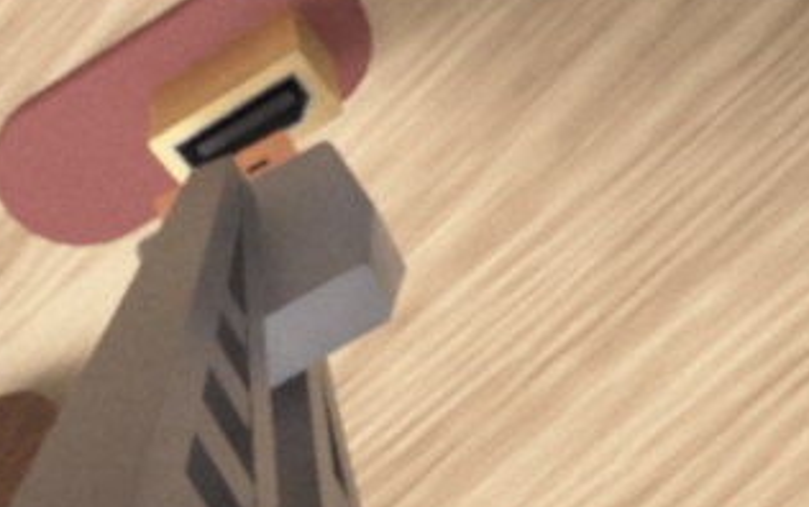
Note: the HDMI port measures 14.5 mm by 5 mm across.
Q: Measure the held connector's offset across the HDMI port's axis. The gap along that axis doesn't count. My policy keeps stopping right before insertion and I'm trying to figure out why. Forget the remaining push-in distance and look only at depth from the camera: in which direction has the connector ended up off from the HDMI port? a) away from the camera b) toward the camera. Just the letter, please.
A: a
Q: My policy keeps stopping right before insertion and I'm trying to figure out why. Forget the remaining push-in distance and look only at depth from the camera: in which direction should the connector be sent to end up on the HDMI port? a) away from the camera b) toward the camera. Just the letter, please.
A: b
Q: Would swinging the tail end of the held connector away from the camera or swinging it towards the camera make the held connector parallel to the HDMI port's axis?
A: away
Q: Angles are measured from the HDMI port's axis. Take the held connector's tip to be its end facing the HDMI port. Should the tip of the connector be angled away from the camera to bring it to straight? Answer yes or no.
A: no
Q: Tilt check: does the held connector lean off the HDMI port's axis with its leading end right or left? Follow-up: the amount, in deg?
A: left, 11 deg
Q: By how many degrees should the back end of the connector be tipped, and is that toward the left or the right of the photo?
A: 11°, toward the left.
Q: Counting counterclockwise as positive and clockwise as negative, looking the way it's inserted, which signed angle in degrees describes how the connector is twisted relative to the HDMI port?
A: -10°
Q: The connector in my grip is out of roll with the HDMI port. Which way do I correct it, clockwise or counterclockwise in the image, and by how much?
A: Counterclockwise, by 10°.
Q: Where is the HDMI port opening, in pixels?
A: (246, 128)
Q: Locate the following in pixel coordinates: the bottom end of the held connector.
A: (228, 181)
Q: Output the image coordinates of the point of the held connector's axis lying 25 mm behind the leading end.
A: (294, 315)
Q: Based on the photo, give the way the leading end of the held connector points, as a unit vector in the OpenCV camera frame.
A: [-0.25, -0.30, 0.92]
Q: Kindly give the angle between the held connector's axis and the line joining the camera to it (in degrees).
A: 28 deg
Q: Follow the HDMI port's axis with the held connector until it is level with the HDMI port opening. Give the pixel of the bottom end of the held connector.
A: (227, 139)
